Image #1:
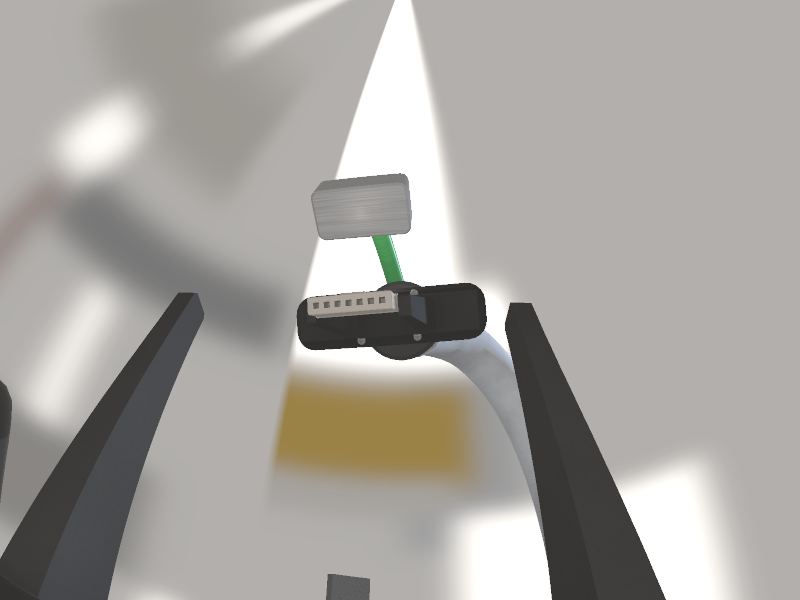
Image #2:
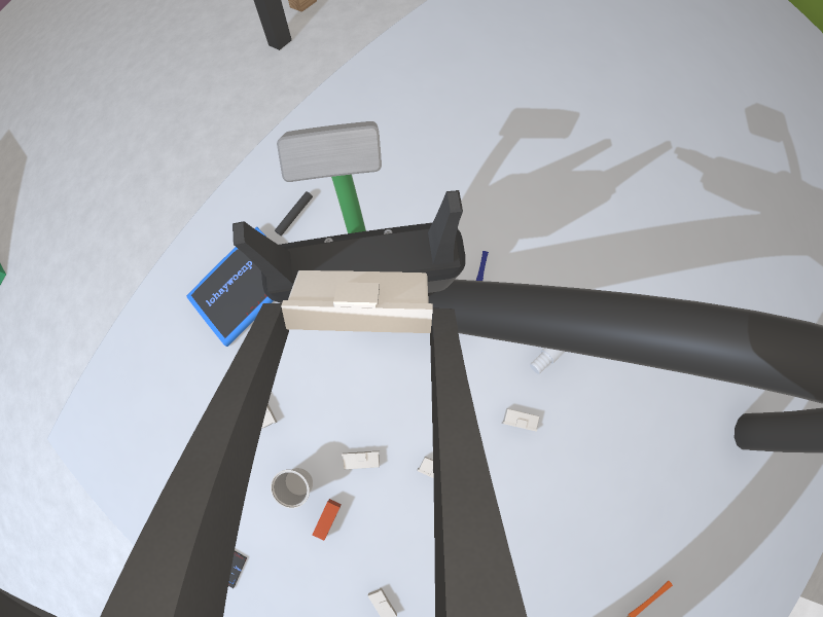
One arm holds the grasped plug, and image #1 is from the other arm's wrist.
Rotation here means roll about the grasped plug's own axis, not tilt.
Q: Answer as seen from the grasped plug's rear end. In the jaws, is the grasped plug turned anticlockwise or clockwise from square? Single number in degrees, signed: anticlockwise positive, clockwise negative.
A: 0.0
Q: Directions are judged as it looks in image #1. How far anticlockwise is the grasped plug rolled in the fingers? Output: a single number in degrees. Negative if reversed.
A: 0.0
